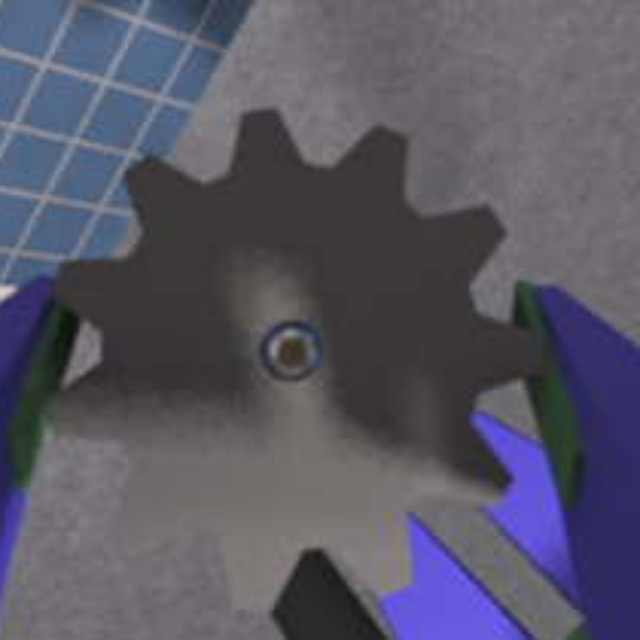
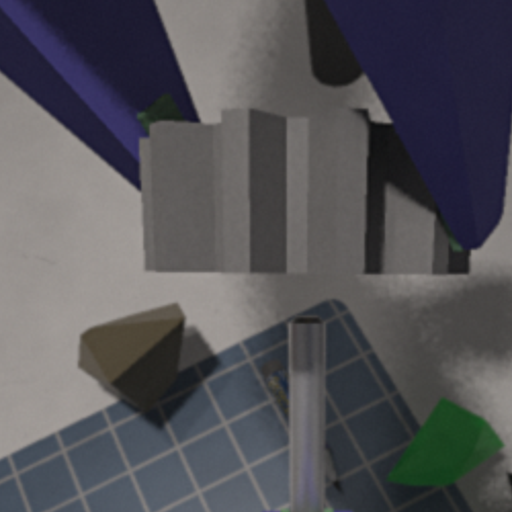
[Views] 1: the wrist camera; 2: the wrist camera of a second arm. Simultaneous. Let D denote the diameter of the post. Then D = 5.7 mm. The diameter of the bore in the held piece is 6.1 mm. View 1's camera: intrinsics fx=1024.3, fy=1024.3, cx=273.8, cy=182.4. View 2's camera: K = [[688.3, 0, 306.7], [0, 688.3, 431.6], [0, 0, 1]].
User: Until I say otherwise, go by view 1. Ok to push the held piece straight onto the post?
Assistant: Yes. It's lined up and straight, so slide it straight on.

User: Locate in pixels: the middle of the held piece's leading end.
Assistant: (291, 352)

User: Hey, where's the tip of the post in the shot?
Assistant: (292, 352)

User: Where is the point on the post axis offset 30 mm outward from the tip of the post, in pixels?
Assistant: (287, 349)

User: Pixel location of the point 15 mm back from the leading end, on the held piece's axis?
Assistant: (290, 350)

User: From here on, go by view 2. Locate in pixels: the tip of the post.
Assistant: (307, 315)

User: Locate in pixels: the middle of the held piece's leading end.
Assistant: (307, 273)

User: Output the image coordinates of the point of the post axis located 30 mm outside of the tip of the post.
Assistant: (307, 108)

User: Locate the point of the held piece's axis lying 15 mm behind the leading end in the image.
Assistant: (307, 169)

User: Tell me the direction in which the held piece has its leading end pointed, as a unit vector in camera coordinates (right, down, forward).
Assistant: [-0.01, 0.97, 0.23]

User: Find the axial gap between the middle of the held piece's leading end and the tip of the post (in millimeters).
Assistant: 7 mm

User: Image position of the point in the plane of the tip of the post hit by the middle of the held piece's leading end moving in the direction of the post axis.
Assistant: (307, 315)

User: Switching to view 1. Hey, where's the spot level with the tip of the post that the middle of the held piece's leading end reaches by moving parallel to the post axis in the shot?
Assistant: (292, 352)

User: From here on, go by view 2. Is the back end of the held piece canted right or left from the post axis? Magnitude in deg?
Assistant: right, 0.5°
